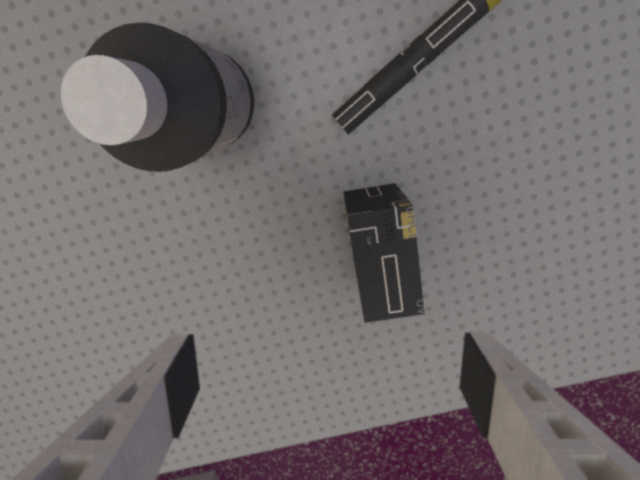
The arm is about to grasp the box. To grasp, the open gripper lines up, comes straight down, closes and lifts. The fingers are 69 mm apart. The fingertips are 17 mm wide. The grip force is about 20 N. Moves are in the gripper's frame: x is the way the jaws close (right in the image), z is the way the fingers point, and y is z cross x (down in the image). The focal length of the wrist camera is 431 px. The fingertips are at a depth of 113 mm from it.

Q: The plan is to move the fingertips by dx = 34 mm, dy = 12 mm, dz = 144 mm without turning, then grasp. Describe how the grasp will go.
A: It's held firmly, and lifts cleanly.

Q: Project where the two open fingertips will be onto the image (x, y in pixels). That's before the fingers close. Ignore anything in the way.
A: [327, 236] and [445, 235]

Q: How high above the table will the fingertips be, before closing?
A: 33 mm

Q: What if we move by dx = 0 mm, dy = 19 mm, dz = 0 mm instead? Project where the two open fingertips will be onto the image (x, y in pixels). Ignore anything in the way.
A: [204, 419] and [455, 419]

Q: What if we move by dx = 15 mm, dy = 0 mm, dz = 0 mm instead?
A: [256, 361] and [521, 359]

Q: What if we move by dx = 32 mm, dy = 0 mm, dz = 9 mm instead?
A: [320, 342] and [568, 341]

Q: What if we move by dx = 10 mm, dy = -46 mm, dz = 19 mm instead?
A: [237, 173] and [494, 170]
